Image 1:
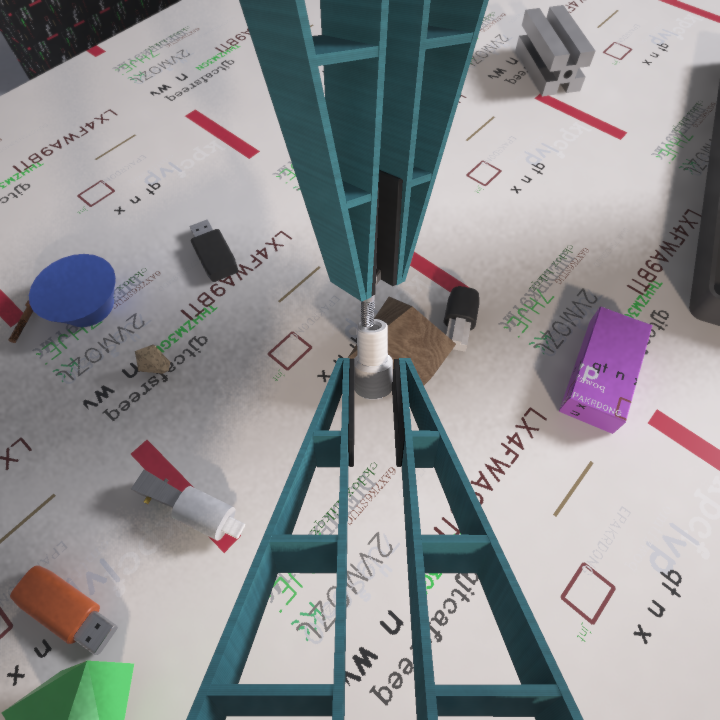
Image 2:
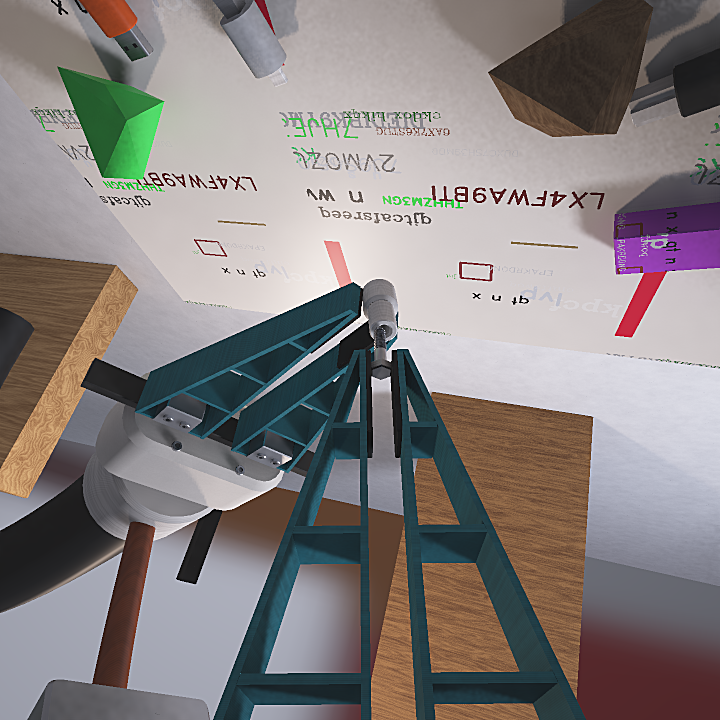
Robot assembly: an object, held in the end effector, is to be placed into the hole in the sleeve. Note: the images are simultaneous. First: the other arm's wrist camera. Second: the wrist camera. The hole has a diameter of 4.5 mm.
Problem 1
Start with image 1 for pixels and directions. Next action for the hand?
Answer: Swing the object's tail end 2 deg left and 7 deg away from the camera, pivoting on its tip. Move the object 1 mm right and 1 mm away from the camera. Then guide it straight in.
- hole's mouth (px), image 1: [371, 325]
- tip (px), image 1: [367, 323]
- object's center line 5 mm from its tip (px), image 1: [367, 309]
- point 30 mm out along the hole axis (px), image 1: [369, 226]
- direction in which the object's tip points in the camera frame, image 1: [-0.01, 0.77, 0.64]
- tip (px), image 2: [379, 332]
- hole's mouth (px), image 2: [383, 331]
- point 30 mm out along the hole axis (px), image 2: [392, 394]
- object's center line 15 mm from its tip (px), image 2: [380, 365]
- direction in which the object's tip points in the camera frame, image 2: [0.00, -0.74, 0.67]
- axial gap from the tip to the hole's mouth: 1 mm
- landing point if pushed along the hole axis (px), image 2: [379, 330]
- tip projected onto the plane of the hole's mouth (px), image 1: [367, 326]
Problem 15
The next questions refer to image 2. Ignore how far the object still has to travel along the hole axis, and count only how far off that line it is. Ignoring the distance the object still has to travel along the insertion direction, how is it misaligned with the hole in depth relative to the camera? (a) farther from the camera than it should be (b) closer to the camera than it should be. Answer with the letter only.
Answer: b
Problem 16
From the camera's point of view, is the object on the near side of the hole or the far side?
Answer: The near side.
